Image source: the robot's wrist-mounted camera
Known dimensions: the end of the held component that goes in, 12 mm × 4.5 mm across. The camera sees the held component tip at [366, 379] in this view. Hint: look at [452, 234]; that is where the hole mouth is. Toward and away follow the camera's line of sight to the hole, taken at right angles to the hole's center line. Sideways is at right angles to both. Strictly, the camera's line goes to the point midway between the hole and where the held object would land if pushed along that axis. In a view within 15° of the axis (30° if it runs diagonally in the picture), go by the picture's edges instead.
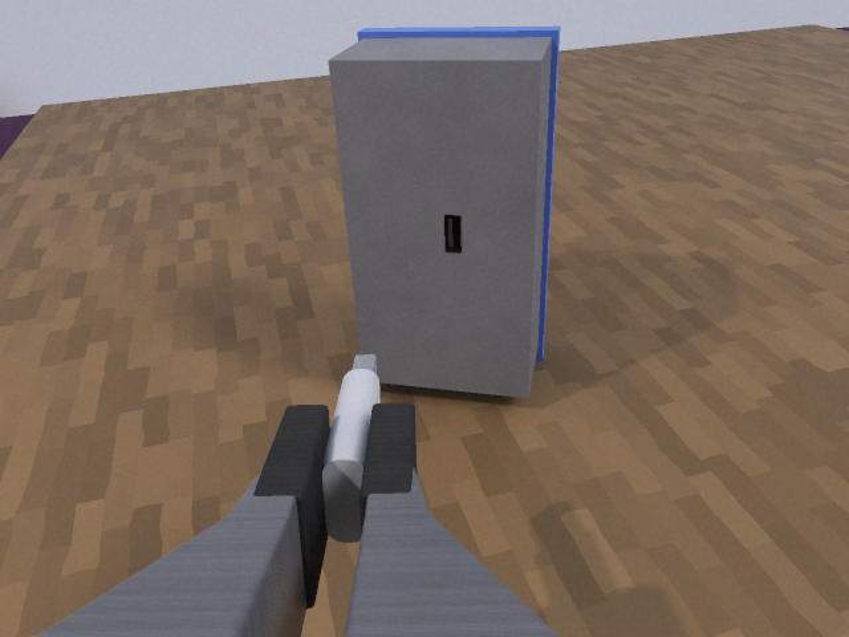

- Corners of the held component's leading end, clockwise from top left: [355, 354], [375, 353], [378, 404], [358, 404]
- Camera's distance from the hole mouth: 22.2 cm
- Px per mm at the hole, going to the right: 3.2
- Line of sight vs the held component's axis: 25°
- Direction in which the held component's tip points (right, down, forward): [0.00, -0.34, 0.94]
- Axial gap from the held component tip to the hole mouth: 79 mm
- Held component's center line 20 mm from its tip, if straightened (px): [336, 439]
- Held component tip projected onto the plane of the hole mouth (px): [442, 231]

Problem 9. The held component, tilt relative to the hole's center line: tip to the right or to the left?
Left

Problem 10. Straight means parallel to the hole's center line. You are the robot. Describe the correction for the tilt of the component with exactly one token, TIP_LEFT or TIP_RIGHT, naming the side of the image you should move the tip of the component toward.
TIP_RIGHT

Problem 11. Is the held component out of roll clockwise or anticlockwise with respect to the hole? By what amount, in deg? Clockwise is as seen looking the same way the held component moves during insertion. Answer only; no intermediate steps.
0°

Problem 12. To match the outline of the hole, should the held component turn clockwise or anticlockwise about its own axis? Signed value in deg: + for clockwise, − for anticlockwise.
0

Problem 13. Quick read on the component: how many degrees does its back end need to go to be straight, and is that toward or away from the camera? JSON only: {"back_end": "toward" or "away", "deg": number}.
{"back_end": "away", "deg": 16}

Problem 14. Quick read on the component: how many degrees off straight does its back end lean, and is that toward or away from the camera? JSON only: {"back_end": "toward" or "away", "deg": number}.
{"back_end": "toward", "deg": 16}
